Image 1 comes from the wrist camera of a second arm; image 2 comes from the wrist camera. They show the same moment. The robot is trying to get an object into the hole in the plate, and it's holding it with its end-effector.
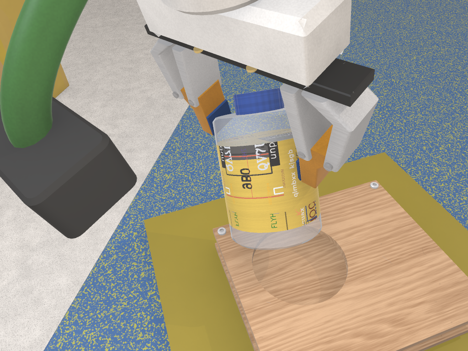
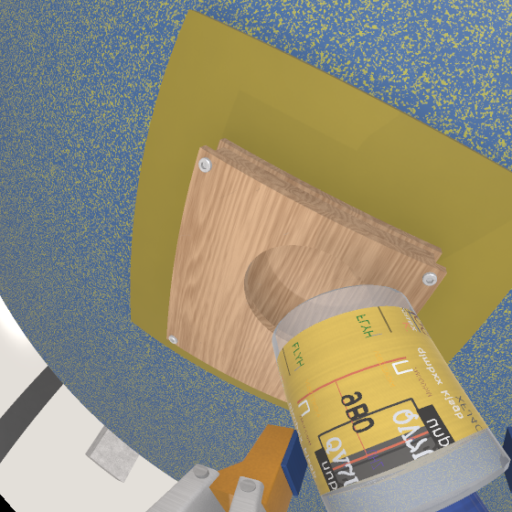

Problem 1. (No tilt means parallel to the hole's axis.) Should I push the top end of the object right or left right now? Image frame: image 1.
Right
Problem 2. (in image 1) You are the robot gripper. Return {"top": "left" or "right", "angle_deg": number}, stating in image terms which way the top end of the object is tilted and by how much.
{"top": "left", "angle_deg": 10.7}
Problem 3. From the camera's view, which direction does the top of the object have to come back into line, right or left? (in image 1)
Right
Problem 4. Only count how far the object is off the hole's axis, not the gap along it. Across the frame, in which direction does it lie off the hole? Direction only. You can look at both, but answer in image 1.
left
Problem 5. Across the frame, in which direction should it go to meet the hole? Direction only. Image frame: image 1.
right
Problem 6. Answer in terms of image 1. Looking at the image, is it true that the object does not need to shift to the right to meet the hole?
No
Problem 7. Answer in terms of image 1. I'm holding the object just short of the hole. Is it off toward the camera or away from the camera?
It's off away from the camera.
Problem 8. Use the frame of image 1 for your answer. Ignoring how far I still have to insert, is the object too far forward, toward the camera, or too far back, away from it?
It's too far back.
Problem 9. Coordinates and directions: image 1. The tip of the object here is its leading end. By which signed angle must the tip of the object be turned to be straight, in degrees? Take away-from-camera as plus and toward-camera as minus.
+28.3°
